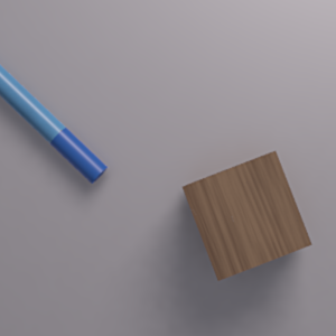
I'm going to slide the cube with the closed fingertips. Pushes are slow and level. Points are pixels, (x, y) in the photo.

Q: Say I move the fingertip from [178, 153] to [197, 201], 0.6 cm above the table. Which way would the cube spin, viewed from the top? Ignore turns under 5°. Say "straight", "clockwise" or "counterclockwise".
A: counterclockwise
